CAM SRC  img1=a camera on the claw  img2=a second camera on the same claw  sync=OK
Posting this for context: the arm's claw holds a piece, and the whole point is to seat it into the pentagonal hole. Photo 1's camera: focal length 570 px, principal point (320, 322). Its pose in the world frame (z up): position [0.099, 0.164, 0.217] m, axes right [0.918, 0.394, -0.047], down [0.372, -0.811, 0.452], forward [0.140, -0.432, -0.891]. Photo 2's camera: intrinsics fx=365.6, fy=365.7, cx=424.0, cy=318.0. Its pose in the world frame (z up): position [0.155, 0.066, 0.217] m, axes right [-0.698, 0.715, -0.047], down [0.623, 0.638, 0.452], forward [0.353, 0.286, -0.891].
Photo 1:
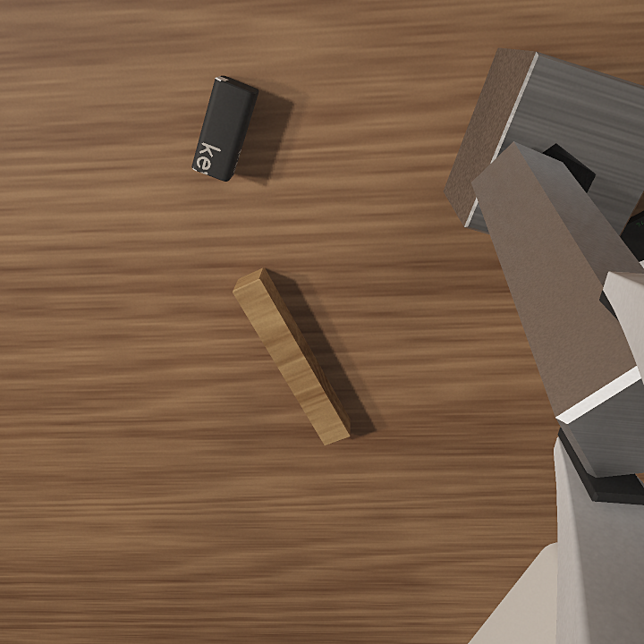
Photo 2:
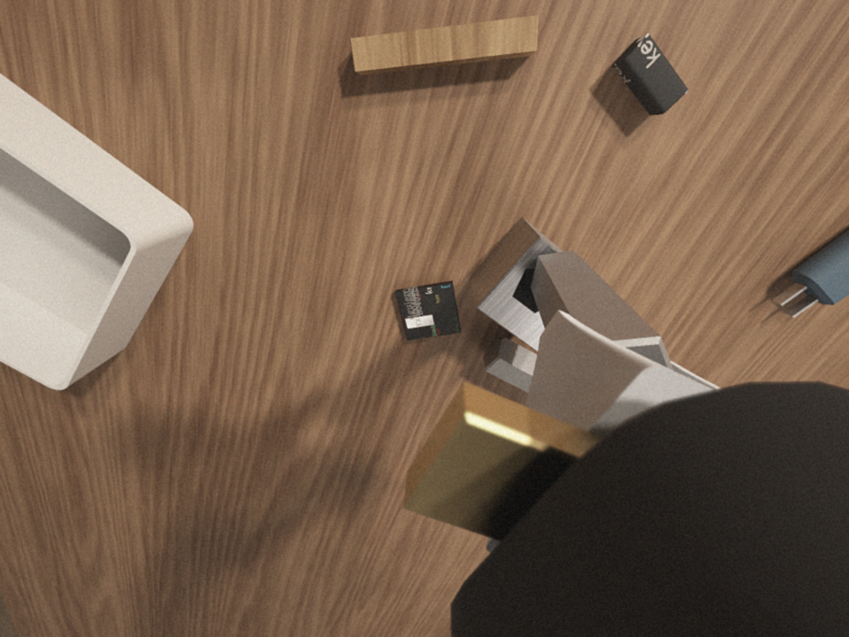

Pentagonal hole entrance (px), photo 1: (549, 189)
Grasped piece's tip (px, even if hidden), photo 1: (516, 184)
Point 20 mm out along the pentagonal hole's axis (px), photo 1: (573, 208)
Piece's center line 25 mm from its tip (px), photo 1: (536, 221)
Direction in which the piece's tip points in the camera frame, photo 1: [0.08, -0.58, 0.81]
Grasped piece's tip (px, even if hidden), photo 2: (556, 274)
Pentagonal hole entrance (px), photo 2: (538, 289)
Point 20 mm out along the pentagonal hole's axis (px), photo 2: (549, 306)
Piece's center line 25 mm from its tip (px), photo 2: (566, 290)
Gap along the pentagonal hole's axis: 4.1 mm
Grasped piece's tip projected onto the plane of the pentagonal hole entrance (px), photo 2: (554, 271)
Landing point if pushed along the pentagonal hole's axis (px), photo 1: (512, 181)
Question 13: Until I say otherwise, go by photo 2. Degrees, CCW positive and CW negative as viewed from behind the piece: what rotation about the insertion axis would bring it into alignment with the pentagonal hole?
-12°
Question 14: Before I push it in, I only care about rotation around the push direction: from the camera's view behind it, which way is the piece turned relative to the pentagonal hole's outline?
Counterclockwise
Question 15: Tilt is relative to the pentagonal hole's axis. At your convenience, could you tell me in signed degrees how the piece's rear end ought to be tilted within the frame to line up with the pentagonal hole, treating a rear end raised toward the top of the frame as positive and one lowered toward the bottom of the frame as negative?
-5°
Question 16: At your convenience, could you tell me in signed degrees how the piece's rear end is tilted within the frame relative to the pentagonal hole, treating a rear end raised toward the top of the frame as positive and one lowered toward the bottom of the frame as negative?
+5°
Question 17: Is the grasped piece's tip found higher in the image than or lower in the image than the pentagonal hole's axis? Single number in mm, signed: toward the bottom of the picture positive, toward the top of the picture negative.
-9.5
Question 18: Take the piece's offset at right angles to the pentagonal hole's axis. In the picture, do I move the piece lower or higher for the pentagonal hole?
Move it lower in the picture.
